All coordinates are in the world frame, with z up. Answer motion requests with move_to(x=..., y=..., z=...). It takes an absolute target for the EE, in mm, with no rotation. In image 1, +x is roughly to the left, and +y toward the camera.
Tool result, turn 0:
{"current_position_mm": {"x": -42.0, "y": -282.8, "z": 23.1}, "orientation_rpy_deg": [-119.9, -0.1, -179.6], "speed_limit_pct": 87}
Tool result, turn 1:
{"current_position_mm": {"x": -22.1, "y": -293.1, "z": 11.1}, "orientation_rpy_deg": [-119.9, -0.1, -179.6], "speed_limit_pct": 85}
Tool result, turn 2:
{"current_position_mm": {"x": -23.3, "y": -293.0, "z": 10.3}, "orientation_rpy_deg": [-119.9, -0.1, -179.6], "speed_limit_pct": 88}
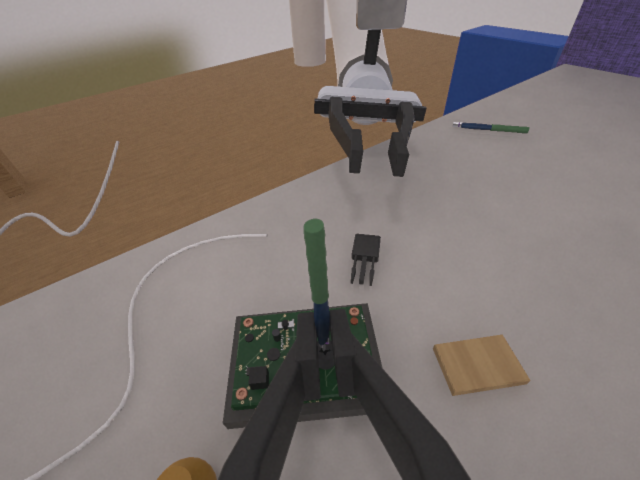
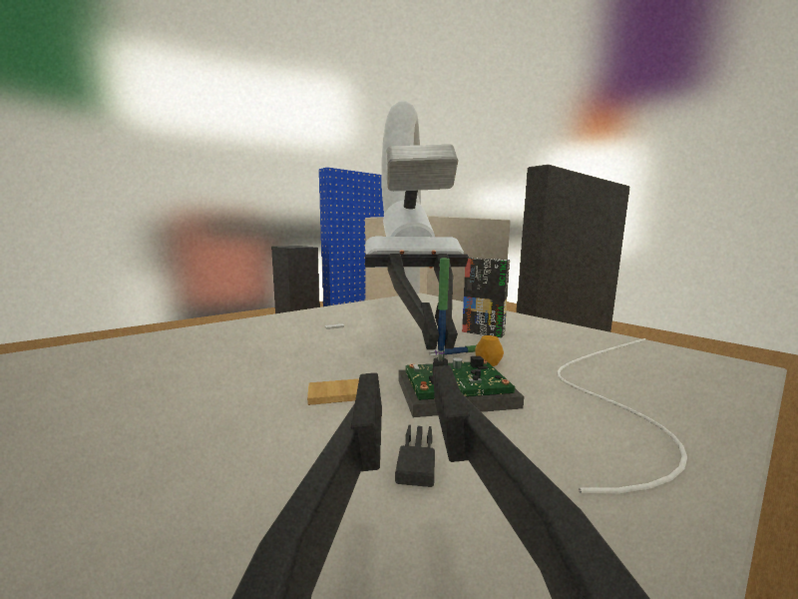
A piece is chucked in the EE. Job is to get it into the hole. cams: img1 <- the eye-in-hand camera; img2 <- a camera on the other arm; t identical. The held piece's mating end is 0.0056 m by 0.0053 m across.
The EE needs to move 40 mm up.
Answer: move_to(x=-23.3, y=-293.0, z=50.3)

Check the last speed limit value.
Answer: 88%

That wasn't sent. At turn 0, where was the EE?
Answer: {"x": -42.0, "y": -282.8, "z": 23.1}
